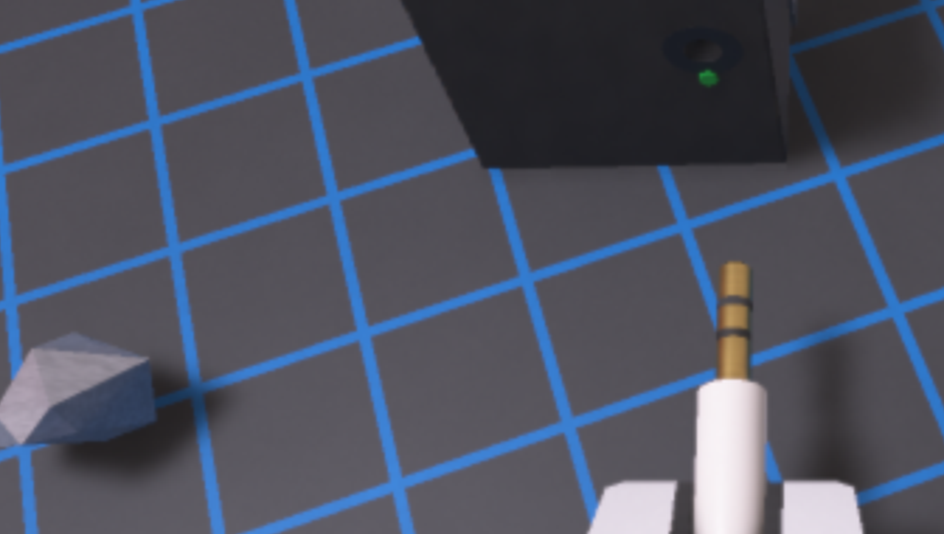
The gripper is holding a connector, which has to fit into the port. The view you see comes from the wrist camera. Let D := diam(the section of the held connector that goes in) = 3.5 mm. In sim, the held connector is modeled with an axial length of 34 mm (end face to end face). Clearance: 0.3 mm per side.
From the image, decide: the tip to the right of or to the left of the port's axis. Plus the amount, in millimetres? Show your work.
Tip at (735, 266), port at (702, 50)
Gap along the axis ≈ 23.4 mm
Pushed straight in, it lands at (743, 76)
Its miss has a component of 42.1 px to the right
Scale that way ≈ 9.31 px/mm
Offset = 42.1 / 9.31 = 4.5 mm
So: Right, 4.5 mm

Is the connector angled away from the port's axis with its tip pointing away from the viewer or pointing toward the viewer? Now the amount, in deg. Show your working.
If it were straight, the connector would be seen about 63° from end-on
It's seen about 61° from end-on
Its back end leans 63 - 61 = 2° toward the viewer, so its tip points away from the viewer
So: Away, 2°

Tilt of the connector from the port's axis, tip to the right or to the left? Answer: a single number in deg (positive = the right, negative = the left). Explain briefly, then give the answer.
Tip at (735, 266)
20 mm back along its center line: (731, 452)
If it were straight, that would be at (727, 454)
The difference has a component of 3.5 px to the right
At about 10.59 px/mm, that's 3.5 / 10.59 = 0.3 mm
Its back end leans asin(0.3 / 20) = 1° that way, so its tip points to the left
So: -1

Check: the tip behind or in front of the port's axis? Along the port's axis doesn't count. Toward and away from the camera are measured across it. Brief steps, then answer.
Tip at (735, 266), port at (702, 50)
Gap along the axis ≈ 23.4 mm
Pushed straight in, it lands at (743, 76)
Its miss has a component of 22.7 px away from the viewer
Scale that way ≈ 5.36 px/mm
Offset = 22.7 / 5.36 = 4.2 mm
So: Behind
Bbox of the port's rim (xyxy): [683, 39, 722, 62]
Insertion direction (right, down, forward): [0.01, -0.87, 0.49]
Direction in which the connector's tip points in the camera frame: [-0.01, -0.86, 0.51]
